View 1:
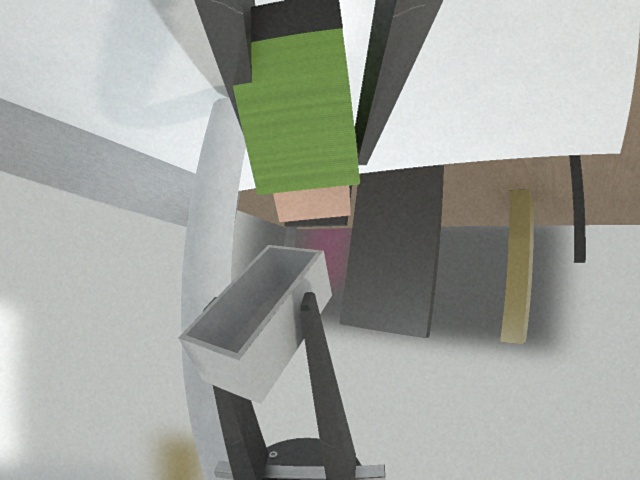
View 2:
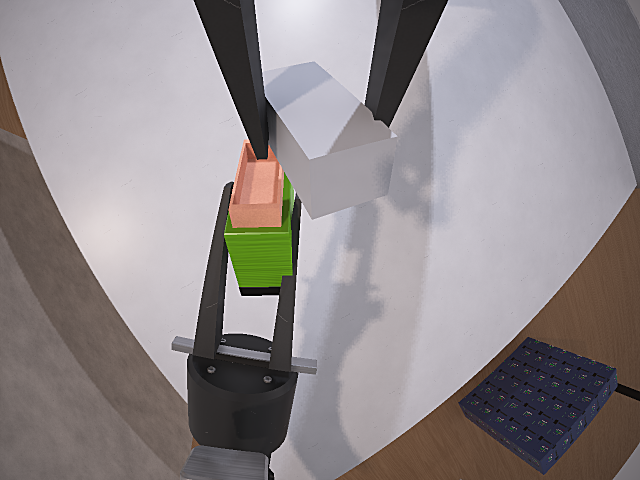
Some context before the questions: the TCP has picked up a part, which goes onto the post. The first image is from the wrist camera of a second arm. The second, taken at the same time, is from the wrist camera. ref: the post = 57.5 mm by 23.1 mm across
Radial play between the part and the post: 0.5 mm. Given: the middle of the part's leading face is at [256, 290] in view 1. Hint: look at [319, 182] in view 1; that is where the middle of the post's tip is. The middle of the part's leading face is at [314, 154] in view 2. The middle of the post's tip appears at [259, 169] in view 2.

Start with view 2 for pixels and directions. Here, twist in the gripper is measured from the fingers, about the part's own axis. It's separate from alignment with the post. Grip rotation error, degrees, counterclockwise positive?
+22°
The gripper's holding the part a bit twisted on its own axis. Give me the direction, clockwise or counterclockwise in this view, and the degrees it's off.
Counterclockwise, 22°
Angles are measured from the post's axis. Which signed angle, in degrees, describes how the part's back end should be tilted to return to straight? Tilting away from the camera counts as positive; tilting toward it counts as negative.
+2°
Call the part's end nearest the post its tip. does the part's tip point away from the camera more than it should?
yes
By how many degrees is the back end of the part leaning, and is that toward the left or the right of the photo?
2°, toward the left.
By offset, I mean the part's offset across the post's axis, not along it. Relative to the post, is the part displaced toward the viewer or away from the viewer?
Toward the viewer
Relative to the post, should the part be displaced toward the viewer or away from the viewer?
Away from the viewer
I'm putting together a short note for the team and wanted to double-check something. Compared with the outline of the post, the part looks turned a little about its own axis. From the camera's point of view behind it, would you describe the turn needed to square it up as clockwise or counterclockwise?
Clockwise
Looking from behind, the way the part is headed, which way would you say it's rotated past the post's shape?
Counterclockwise.
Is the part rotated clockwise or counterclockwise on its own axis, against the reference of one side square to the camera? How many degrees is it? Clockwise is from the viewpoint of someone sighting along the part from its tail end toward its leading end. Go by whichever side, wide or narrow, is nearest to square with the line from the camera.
counterclockwise, 22 deg
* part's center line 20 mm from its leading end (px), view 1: [269, 328]
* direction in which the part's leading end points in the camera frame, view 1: [-0.16, -0.86, -0.49]
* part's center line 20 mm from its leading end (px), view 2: [312, 110]
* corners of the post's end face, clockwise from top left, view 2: [243, 139], [284, 138], [279, 208], [228, 209]
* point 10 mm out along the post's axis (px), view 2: [257, 153]
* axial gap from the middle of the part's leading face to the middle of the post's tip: 29 mm
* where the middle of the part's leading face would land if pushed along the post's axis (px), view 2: [313, 207]
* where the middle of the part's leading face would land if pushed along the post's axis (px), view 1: [236, 226]
